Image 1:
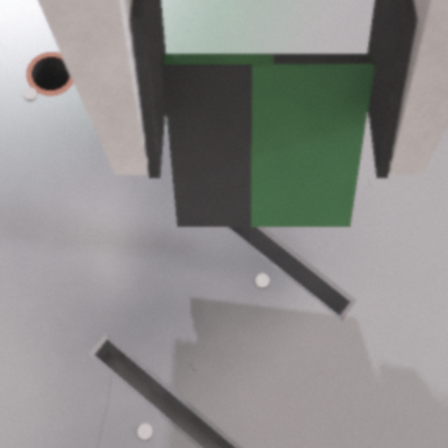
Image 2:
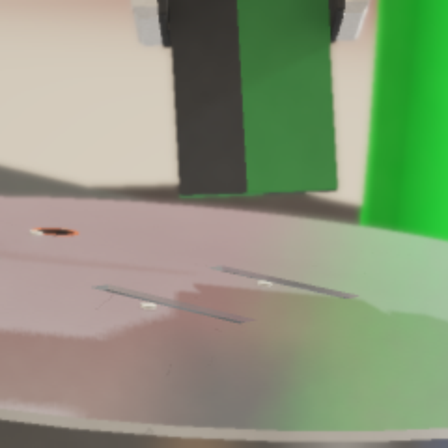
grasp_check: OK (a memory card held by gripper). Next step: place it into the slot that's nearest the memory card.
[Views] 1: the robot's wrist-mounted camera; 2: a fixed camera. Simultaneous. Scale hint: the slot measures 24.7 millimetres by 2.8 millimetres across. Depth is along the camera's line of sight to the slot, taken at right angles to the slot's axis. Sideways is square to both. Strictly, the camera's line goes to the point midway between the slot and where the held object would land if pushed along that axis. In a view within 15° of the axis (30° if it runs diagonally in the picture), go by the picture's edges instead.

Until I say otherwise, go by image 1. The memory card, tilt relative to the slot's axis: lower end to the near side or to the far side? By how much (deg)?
13° to the near side
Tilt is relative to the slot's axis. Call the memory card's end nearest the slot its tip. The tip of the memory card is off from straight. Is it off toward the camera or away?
toward
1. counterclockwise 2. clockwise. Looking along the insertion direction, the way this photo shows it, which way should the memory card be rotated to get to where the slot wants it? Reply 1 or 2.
2
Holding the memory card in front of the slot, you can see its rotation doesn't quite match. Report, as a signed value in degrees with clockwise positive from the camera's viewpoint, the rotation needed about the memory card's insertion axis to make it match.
+37 degrees
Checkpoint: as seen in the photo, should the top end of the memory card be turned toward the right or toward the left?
right
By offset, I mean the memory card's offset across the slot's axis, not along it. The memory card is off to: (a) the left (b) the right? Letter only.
a
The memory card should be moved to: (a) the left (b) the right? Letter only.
b
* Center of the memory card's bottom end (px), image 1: (263,221)
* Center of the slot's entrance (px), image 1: (281,256)
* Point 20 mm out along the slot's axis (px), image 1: (305,220)
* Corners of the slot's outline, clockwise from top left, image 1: (223,199), (351,301), (341,315), (212,212)
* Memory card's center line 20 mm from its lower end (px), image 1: (266,127)
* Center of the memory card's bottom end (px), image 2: (259,194)
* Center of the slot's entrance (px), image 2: (282,281)
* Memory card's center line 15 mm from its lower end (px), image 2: (253,94)
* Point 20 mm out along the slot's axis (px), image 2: (293,148)
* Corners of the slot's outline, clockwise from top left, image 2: (212,268), (222,266), (355,295), (346,297)
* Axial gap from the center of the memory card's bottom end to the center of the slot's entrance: 12.7 mm
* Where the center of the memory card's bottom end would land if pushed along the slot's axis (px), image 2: (252,277)
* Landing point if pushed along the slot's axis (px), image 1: (251,244)
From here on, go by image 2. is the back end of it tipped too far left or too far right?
left
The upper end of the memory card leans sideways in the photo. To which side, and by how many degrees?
Left, 8°
